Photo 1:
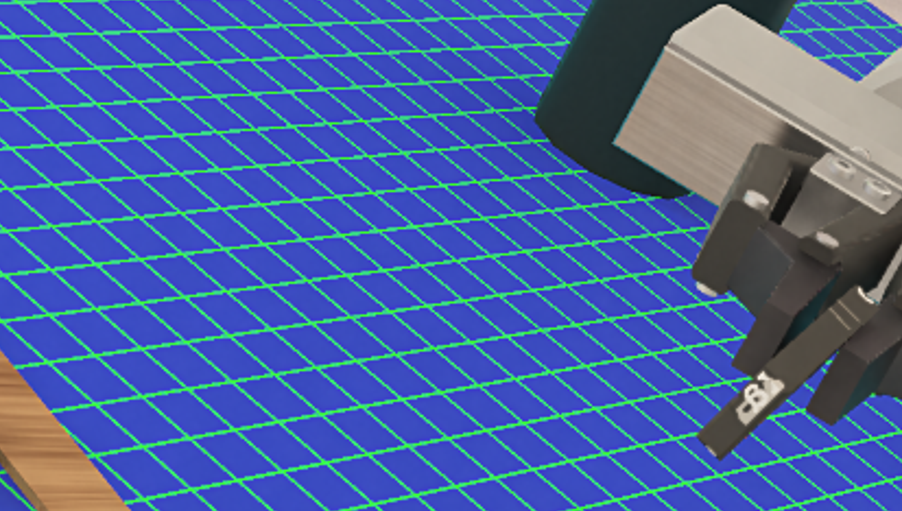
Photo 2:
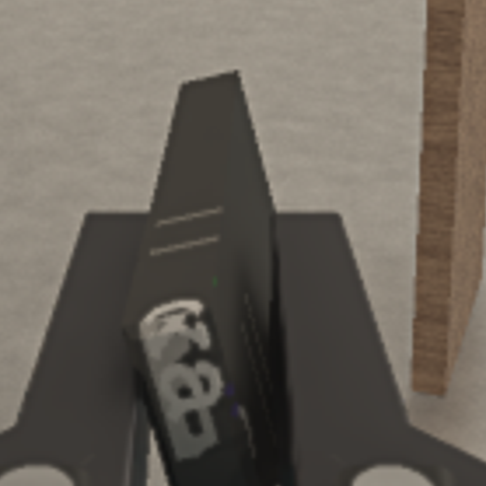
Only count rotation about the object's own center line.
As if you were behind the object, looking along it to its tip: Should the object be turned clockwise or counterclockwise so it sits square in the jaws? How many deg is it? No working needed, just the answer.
Clockwise, 15°
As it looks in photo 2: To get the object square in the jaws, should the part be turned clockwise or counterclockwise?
Clockwise
